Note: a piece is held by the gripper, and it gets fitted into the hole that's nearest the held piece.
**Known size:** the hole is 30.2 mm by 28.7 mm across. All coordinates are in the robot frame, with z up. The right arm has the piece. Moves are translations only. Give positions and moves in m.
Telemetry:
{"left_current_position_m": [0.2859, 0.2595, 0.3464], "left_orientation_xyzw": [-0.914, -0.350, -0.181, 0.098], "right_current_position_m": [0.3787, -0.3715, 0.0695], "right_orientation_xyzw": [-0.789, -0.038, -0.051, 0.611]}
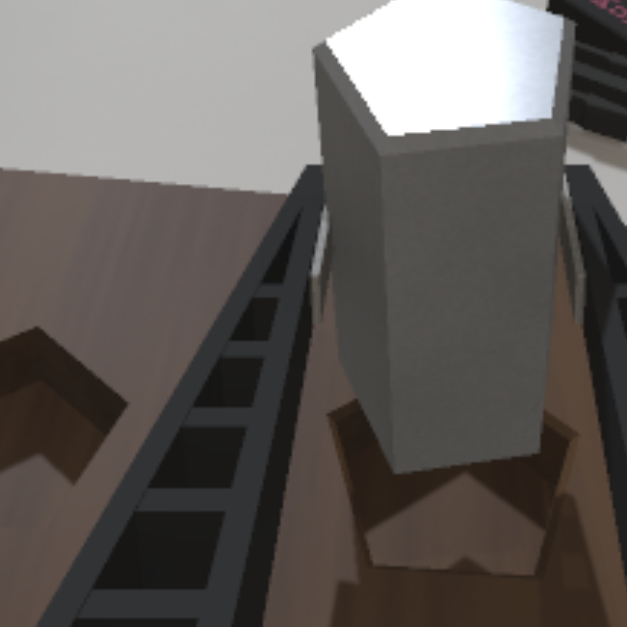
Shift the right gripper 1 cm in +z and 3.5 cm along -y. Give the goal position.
[0.3787, -0.4065, 0.0795]
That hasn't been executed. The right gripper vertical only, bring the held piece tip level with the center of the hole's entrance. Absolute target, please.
[0.3787, -0.3715, 0.0594]
